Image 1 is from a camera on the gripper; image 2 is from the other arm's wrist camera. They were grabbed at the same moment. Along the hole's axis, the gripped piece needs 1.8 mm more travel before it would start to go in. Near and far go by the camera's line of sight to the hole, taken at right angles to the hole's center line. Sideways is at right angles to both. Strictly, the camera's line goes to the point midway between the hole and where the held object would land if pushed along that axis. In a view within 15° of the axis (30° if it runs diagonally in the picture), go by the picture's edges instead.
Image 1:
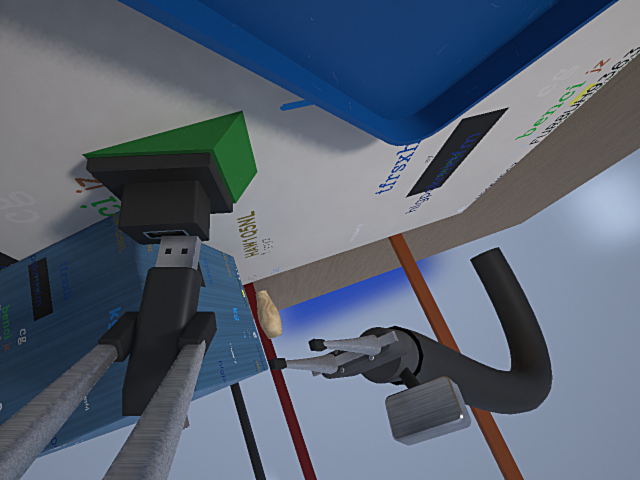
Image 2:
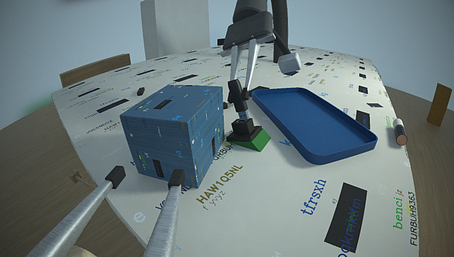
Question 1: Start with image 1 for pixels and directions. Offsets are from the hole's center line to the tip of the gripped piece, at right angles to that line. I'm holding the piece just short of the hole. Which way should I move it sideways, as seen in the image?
Left.
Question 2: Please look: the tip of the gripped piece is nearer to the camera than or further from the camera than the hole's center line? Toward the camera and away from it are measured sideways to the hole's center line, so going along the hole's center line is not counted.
nearer
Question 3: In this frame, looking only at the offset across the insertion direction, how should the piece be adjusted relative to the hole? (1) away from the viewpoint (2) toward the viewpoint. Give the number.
1
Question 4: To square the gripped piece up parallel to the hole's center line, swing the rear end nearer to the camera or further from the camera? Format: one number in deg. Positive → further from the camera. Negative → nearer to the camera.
2
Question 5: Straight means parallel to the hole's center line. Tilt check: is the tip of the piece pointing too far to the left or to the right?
right
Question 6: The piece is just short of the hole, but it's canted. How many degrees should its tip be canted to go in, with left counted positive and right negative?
+6°
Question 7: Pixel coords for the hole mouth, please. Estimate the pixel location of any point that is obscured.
(166, 234)
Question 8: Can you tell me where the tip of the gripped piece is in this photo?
(181, 238)
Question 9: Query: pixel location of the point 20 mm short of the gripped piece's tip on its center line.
(171, 296)
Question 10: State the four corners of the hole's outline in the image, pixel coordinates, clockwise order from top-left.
(145, 232), (182, 230), (187, 235), (151, 237)
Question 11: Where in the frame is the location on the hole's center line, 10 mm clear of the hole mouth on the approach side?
(164, 262)
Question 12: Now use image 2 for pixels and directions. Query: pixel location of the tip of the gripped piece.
(244, 119)
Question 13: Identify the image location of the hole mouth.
(241, 120)
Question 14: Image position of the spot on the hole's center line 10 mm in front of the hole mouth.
(239, 113)
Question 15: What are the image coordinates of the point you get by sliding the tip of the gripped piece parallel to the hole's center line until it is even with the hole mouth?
(245, 120)
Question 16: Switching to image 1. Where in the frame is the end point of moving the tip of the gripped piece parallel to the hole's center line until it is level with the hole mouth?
(182, 233)
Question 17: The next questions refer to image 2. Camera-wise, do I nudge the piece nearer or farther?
farther
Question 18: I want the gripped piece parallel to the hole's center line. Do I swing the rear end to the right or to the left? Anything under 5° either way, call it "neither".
neither
